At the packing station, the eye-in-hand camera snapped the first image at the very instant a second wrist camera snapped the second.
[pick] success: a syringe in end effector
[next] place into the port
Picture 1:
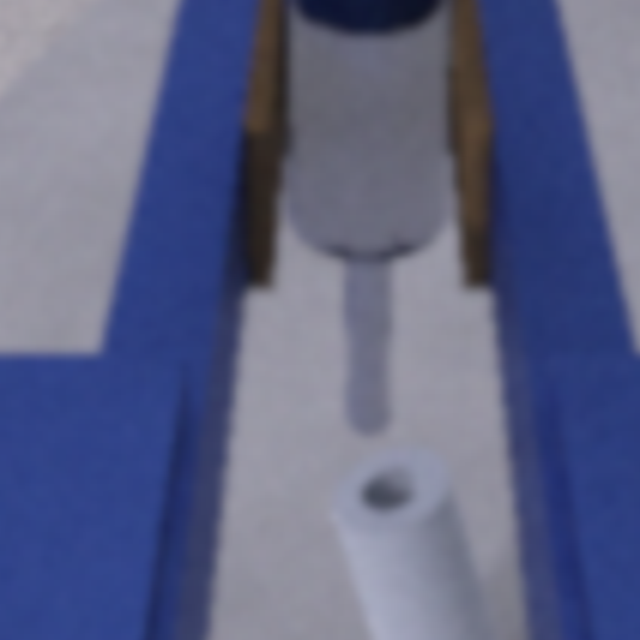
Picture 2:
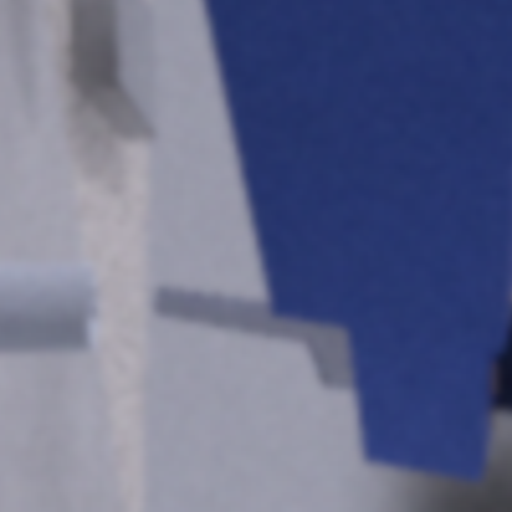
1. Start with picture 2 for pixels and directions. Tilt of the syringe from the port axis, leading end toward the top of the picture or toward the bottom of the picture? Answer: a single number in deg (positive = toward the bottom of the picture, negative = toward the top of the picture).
-10
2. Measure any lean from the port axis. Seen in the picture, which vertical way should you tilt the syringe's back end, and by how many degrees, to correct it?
Up, 10°
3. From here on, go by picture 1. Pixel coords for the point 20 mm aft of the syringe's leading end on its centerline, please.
(368, 237)
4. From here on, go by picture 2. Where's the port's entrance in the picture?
(93, 307)
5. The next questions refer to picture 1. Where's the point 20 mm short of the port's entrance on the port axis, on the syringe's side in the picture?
(335, 304)
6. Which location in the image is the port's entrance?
(391, 488)
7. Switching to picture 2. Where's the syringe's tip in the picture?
(159, 301)
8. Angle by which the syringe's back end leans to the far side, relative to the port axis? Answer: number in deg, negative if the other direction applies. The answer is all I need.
-13
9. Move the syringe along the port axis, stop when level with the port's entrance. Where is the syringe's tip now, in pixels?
(91, 302)
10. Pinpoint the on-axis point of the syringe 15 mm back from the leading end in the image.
(273, 320)
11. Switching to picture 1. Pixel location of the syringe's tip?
(368, 421)
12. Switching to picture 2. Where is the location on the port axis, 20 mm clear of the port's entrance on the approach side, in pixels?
(251, 305)
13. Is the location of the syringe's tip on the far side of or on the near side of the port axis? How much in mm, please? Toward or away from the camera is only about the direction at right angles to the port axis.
1.2 mm to the near side
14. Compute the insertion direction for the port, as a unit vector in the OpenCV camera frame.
[-0.99, 0.02, -0.11]
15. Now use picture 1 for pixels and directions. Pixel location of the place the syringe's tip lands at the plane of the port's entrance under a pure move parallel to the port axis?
(391, 498)
